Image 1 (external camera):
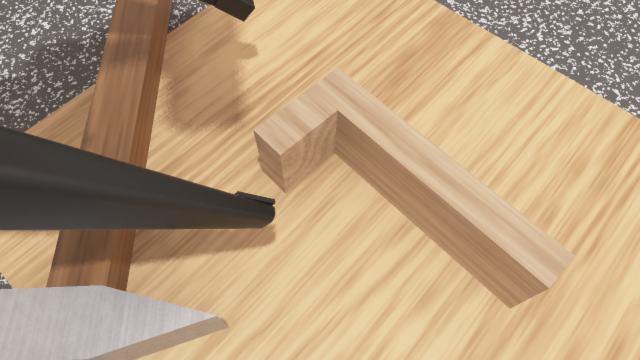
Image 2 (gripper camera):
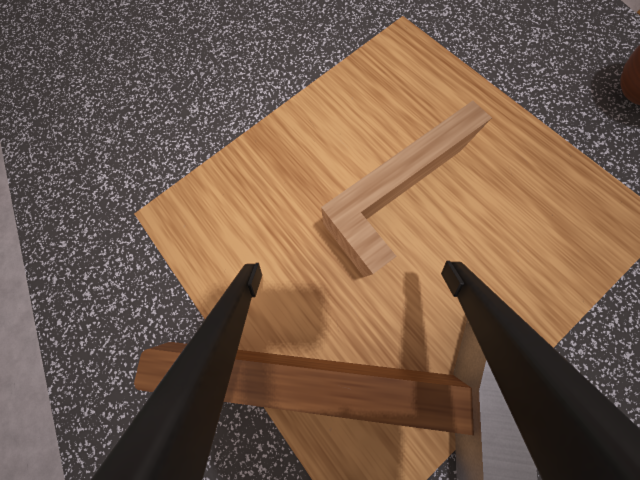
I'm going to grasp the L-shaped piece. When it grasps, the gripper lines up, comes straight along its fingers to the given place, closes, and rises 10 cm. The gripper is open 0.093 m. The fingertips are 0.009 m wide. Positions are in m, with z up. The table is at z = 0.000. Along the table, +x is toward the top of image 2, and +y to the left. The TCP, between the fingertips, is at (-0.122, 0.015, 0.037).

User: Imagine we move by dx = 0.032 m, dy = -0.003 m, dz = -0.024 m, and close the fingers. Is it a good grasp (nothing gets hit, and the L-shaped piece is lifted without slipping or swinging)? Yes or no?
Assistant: Yes

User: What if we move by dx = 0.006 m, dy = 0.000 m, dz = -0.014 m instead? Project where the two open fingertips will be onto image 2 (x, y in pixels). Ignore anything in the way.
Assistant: (268, 259) and (429, 258)
